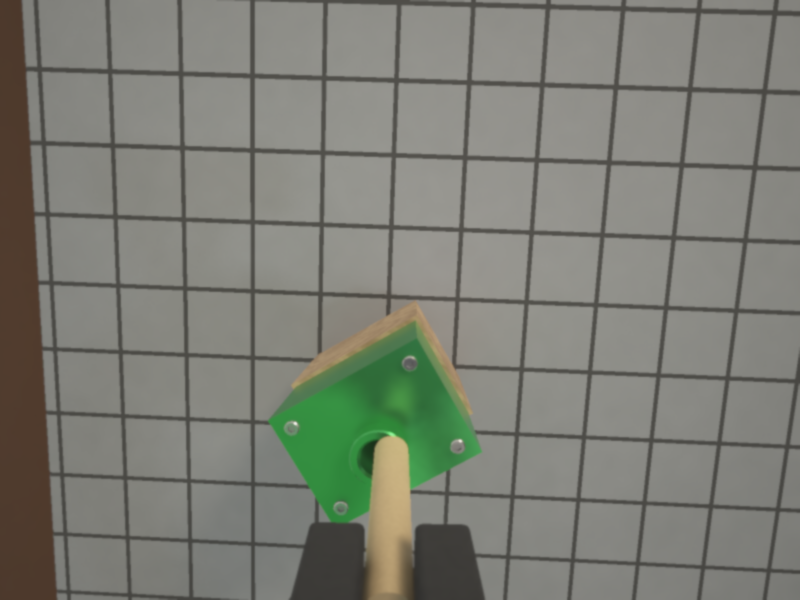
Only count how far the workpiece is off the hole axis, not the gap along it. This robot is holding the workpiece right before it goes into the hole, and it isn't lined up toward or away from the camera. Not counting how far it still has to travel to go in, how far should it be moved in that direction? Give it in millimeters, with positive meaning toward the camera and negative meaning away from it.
-5 mm
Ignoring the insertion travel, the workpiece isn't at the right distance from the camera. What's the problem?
It's too close to the camera.
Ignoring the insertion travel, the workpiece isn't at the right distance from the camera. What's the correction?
Move it farther from the camera.
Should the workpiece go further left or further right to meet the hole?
left
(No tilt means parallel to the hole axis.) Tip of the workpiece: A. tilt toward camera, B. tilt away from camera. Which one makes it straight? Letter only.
B
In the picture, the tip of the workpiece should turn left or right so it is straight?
right
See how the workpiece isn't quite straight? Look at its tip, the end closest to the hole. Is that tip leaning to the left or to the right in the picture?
Left
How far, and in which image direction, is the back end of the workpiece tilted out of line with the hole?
2° to the right
